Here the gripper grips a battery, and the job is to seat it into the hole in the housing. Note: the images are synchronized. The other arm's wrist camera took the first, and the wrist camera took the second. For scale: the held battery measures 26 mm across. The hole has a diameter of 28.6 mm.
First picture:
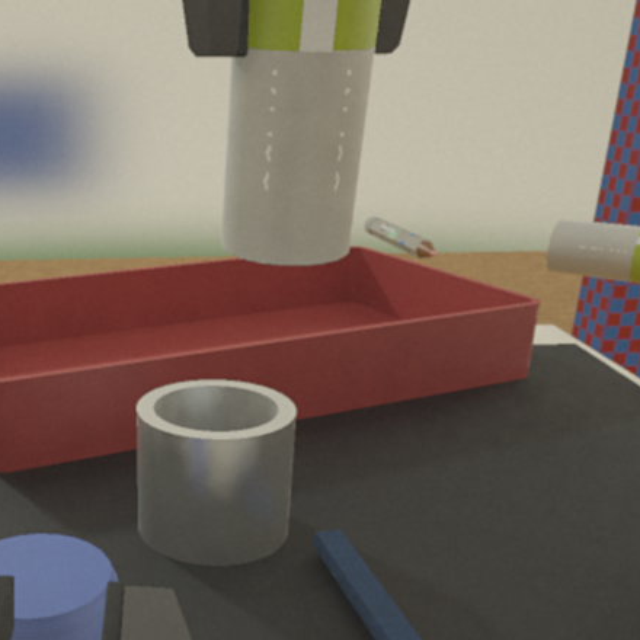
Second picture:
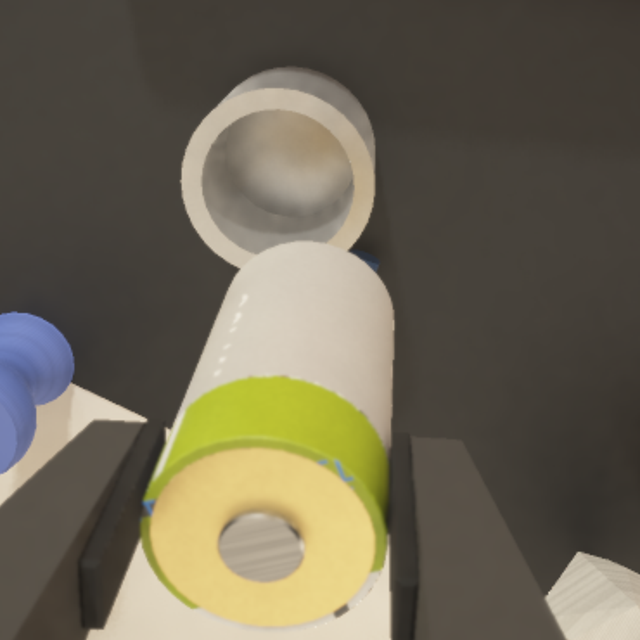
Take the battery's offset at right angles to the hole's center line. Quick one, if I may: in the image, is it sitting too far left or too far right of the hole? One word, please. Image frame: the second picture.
right
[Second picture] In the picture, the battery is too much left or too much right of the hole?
Too much right
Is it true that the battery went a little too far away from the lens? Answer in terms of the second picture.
Yes
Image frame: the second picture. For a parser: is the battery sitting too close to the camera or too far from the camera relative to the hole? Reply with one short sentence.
It is too far from the camera.
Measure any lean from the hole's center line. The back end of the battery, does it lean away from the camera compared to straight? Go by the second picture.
Yes
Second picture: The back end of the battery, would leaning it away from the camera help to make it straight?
No
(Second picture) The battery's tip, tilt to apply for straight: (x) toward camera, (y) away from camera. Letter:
y
